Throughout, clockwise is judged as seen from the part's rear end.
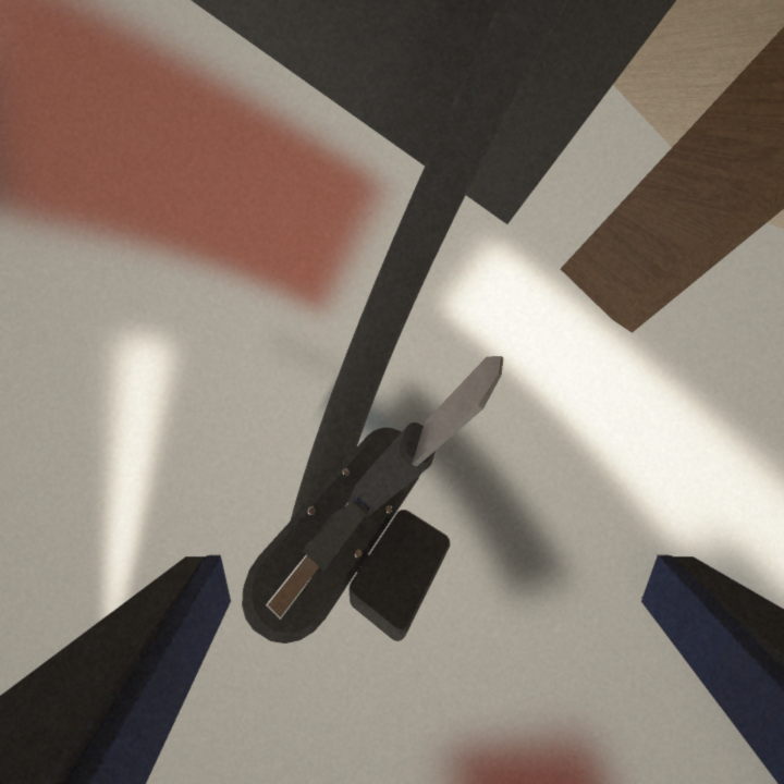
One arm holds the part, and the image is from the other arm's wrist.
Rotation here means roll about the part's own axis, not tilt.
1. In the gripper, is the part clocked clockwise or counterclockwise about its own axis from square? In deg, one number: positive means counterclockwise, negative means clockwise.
-16
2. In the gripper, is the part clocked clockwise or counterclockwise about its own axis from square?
clockwise
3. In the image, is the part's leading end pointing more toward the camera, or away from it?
toward
